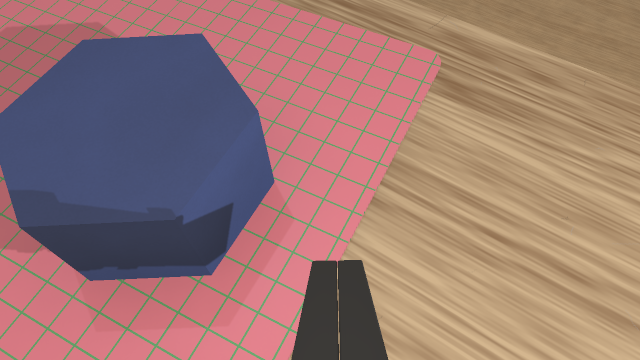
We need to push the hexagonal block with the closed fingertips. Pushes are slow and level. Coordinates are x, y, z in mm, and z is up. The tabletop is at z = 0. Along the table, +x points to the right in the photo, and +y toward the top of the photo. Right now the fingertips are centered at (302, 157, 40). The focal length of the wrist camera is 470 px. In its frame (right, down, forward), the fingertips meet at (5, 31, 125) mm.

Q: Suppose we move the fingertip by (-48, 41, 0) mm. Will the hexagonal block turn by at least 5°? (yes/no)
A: no

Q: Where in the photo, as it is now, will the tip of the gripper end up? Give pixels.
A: (182, 169)

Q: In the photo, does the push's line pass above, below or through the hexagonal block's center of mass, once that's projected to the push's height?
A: Through it

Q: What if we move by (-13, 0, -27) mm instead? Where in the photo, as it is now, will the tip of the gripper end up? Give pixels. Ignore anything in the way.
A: (296, 323)

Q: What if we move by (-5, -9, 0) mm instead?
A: (319, 327)

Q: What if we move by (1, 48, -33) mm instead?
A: (337, 200)

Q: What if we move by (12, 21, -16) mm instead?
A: (374, 246)

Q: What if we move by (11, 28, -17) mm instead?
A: (369, 226)

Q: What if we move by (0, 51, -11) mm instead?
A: (335, 159)

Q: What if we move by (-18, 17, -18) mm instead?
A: (282, 263)
